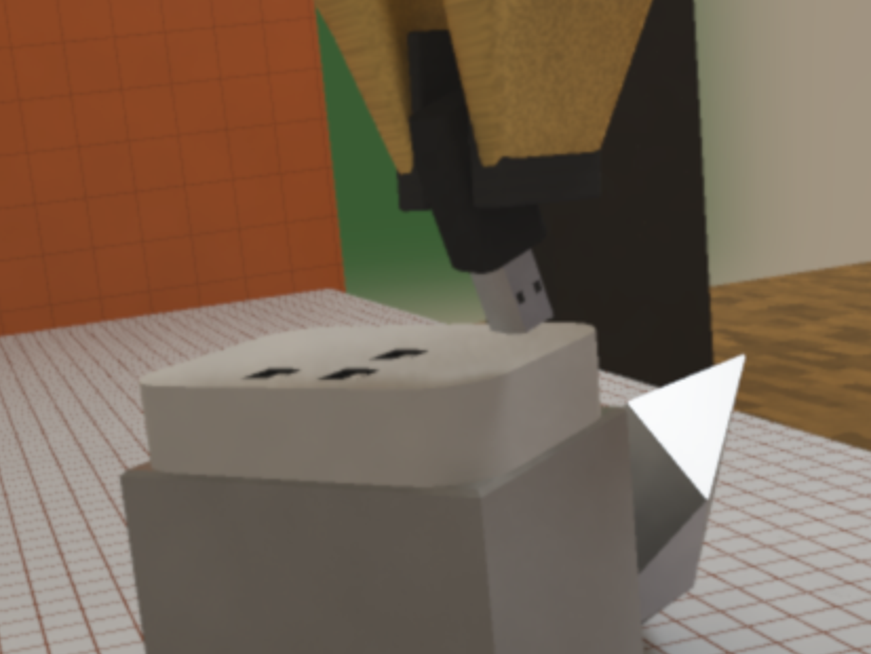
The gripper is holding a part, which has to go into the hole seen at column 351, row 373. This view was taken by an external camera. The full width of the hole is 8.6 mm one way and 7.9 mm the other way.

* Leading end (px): (525, 322)
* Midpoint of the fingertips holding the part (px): (497, 204)
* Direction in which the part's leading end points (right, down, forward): [0.36, 0.84, 0.40]
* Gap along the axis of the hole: 8 mm
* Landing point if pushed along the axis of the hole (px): (529, 371)
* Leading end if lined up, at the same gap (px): (345, 327)
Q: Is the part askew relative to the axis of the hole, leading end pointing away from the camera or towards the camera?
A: Away
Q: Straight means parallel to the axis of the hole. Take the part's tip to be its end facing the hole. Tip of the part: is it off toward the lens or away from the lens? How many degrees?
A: Away from the lens, 13.8°
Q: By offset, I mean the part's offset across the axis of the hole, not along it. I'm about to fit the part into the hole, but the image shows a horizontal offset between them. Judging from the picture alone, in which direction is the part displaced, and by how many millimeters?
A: Right, 28 mm.
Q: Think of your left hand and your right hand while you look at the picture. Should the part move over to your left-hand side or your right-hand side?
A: It should move over to the left-hand side.
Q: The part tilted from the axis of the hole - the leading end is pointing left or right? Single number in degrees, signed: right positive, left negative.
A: 14.2
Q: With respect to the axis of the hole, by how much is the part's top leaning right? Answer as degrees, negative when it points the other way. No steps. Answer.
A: -14.2
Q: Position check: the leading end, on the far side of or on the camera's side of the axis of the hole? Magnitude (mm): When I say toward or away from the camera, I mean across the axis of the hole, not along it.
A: Camera's side, 14 mm
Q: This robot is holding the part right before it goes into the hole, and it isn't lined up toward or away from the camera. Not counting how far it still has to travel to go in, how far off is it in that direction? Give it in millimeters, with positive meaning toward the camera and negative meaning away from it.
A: +14 mm
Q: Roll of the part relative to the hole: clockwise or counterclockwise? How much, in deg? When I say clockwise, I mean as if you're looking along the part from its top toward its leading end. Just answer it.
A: Clockwise, 26.2°
